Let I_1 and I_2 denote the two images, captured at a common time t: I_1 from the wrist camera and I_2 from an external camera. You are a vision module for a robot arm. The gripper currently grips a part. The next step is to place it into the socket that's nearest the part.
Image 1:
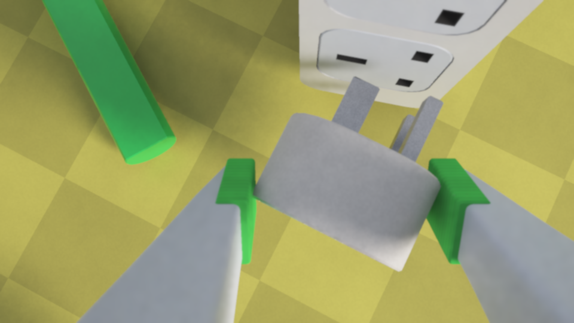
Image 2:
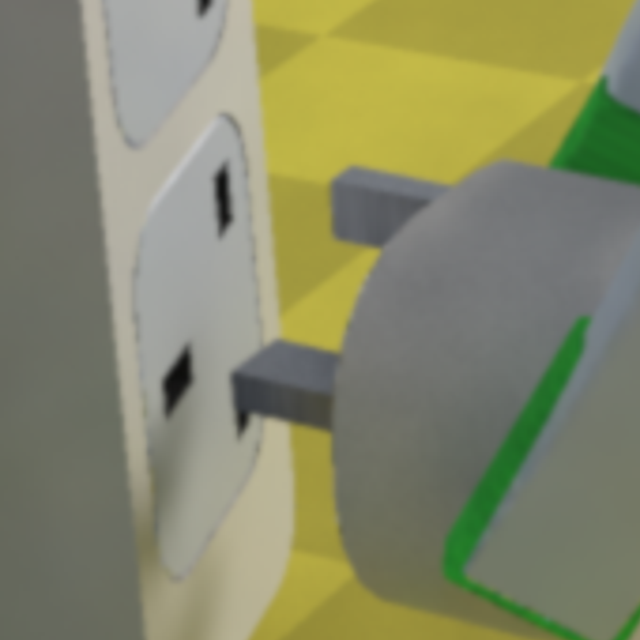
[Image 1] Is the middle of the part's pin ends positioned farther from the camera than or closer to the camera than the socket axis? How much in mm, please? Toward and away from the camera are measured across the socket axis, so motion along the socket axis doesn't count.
2 mm farther
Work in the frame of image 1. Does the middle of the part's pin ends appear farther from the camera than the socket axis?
yes
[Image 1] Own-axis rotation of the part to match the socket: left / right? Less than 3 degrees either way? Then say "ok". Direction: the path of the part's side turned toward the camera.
ok
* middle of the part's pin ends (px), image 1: (390, 95)
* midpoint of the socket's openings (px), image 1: (378, 64)
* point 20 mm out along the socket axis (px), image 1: (365, 134)
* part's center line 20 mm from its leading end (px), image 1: (359, 159)
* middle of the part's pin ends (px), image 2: (292, 341)
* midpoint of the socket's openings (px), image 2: (202, 344)
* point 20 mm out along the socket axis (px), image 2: (401, 359)
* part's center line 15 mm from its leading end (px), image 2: (425, 372)
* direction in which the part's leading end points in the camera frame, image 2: [-0.84, -0.13, 0.52]
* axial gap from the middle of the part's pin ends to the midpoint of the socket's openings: 7 mm
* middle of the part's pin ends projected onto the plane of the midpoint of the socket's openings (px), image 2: (220, 336)
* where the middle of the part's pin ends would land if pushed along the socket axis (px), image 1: (395, 69)
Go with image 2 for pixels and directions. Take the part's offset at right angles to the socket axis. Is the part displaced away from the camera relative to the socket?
Yes
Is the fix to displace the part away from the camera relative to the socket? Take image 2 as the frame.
No
